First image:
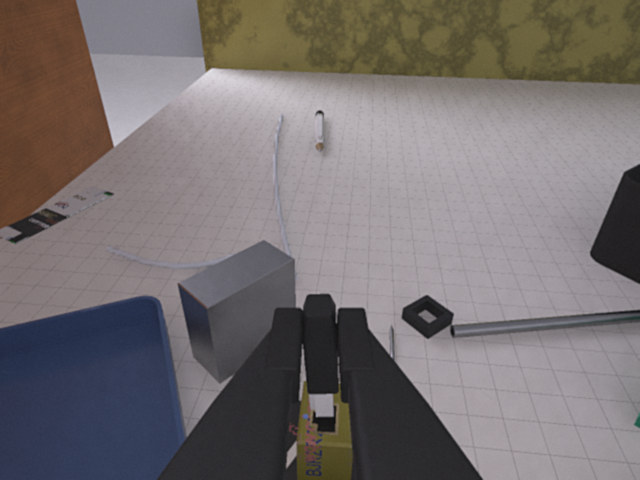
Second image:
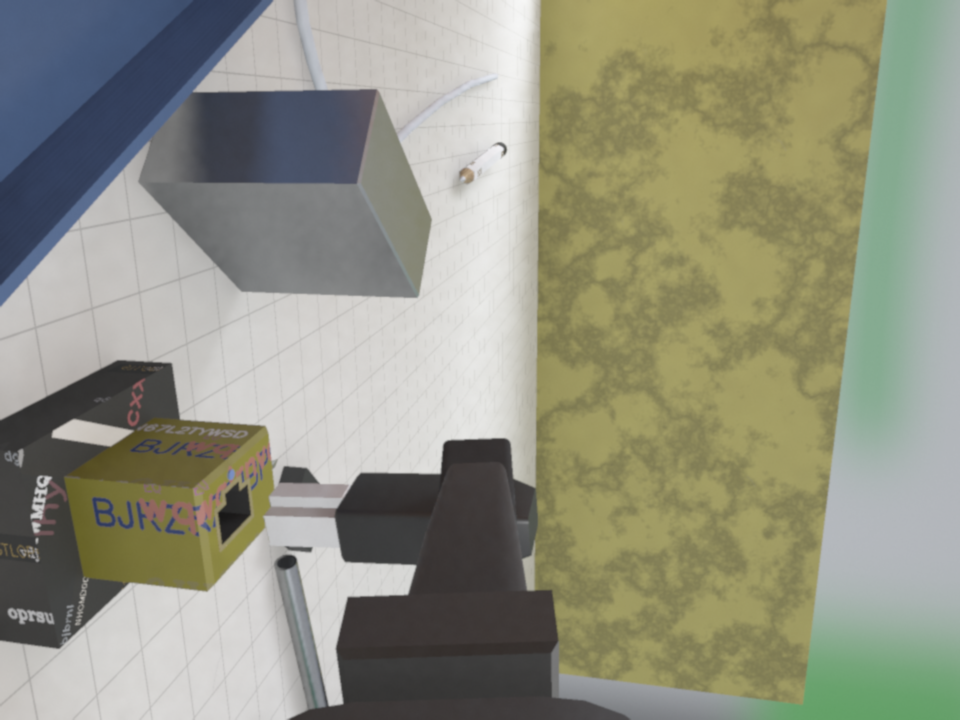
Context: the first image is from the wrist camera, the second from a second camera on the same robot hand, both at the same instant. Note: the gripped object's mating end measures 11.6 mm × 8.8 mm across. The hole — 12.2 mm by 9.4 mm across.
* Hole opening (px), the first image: [327, 418]
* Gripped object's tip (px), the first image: [324, 403]
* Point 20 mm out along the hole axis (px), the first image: [328, 385]
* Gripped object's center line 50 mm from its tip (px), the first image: [318, 305]
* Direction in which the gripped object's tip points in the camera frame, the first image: [0.05, 0.84, 0.54]
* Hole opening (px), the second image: [234, 513]
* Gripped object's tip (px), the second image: [278, 514]
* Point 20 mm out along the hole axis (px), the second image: [329, 522]
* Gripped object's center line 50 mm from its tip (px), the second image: [531, 521]
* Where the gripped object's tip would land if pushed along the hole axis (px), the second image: [233, 509]
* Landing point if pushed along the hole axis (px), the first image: [324, 418]
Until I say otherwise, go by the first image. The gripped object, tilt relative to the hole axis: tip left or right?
Right
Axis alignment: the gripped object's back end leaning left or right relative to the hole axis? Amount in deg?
Left, 3.3°
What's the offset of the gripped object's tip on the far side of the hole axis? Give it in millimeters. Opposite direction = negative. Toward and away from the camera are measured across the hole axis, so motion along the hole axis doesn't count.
-0.3
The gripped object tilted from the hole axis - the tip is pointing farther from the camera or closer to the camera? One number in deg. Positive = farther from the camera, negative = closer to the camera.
-1.4
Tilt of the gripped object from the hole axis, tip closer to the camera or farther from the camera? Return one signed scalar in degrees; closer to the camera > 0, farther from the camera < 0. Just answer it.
1.4
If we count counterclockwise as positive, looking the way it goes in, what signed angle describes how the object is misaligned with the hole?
3.8°
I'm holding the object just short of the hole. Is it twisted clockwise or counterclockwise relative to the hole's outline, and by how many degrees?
Counterclockwise, 3.8 degrees.
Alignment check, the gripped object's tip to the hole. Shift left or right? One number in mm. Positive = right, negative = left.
1.0
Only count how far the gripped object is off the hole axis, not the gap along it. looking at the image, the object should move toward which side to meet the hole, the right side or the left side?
the right side
